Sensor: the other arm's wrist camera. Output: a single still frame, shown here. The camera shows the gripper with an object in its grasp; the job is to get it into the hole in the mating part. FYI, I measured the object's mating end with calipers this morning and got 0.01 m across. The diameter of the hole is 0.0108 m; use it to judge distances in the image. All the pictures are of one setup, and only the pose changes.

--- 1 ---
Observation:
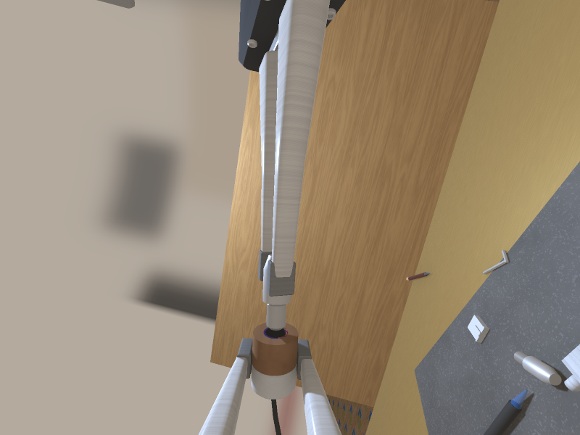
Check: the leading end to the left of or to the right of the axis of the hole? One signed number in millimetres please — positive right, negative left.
0.0
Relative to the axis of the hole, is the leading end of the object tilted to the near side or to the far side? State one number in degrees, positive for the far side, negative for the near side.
-3
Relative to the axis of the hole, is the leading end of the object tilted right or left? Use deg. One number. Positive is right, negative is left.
1

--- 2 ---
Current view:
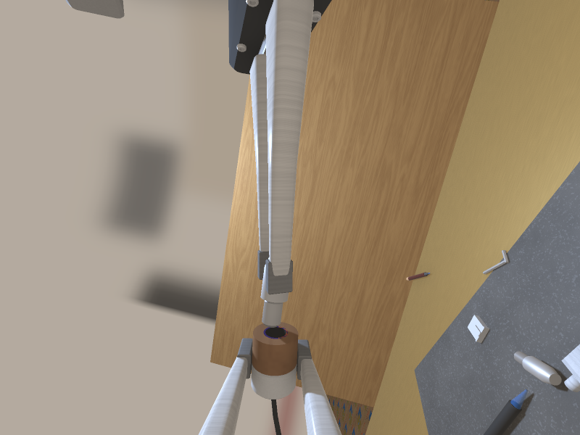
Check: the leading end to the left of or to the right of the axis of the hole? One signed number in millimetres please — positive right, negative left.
-2.7
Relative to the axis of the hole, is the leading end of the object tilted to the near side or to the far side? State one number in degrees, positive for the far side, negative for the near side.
-5
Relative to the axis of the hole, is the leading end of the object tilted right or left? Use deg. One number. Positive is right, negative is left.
-5

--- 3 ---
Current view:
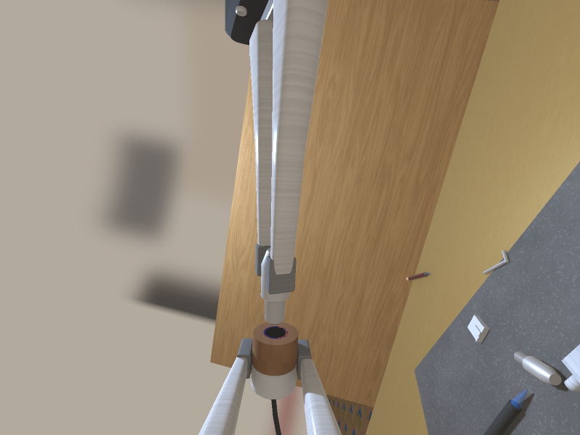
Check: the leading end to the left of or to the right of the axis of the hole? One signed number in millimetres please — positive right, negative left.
-0.9
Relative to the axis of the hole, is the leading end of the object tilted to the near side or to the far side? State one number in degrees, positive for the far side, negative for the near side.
6
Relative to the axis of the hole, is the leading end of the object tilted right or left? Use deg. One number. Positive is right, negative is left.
1

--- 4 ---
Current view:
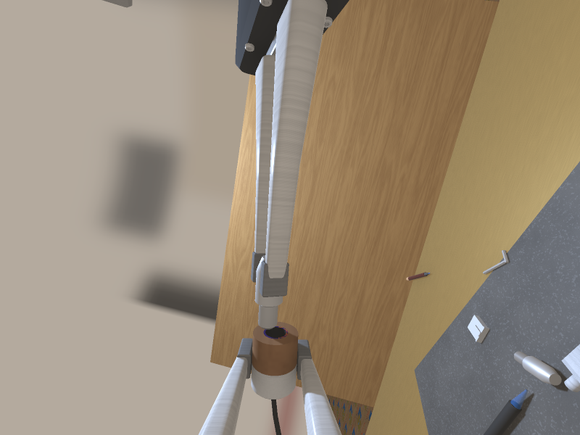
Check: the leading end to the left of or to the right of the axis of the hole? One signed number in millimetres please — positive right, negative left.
-4.5
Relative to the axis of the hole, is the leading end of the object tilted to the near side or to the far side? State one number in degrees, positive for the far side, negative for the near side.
3
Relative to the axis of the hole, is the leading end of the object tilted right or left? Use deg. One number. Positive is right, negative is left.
-1

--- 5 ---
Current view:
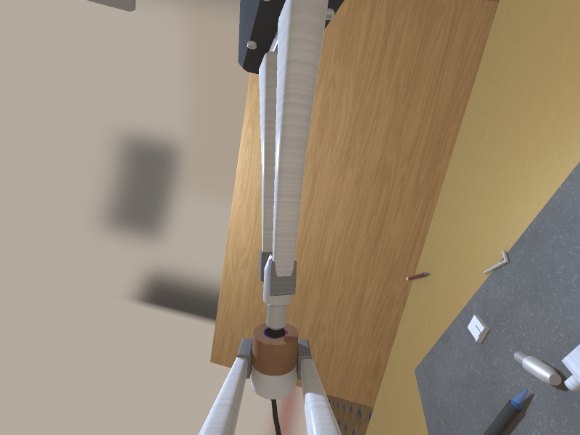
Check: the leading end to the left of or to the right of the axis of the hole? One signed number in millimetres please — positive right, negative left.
0.0
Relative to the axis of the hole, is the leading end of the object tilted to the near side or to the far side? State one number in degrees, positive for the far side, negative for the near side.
0
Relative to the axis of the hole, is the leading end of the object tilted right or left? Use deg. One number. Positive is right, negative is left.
0

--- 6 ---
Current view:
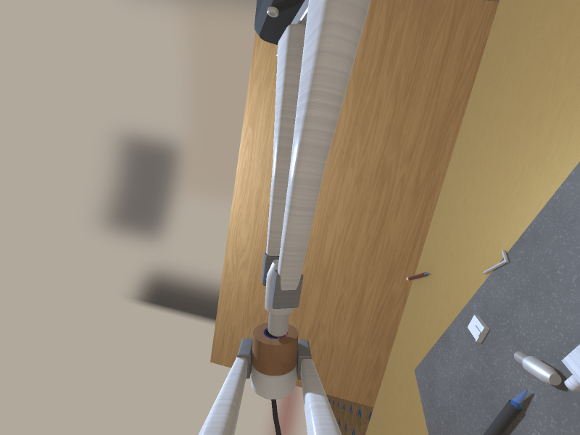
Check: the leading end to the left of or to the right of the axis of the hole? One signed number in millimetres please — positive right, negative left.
1.0
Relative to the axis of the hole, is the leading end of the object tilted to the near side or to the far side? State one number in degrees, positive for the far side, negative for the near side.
7
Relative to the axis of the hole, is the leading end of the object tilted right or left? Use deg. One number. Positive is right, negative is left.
-1

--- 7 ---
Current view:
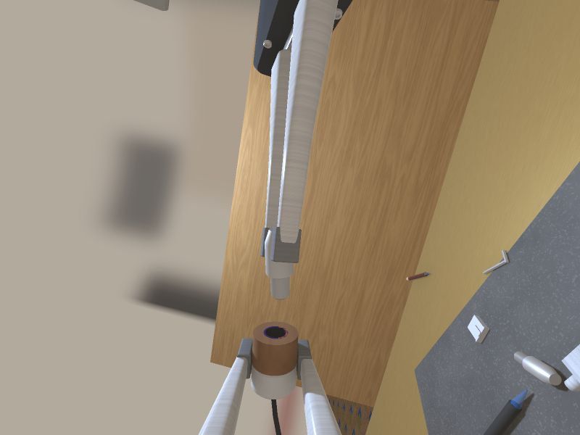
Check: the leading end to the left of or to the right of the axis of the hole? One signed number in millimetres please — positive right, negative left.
1.7
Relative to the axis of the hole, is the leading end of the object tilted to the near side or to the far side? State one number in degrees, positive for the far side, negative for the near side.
11
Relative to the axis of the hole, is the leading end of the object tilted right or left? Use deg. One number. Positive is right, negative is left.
4

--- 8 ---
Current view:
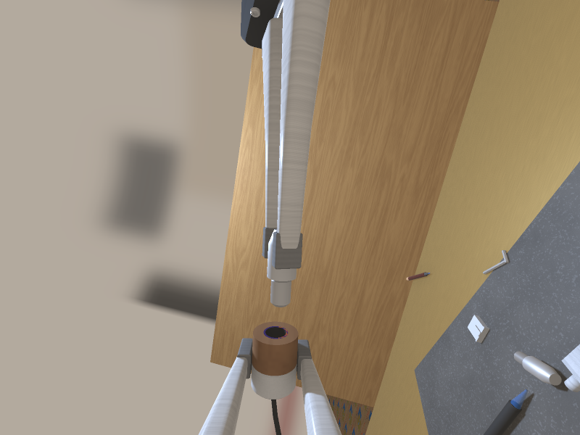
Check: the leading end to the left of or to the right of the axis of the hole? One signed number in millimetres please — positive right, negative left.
1.6
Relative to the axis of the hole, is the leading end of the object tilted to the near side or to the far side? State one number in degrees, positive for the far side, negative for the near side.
1
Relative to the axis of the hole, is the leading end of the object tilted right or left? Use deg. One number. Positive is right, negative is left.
0
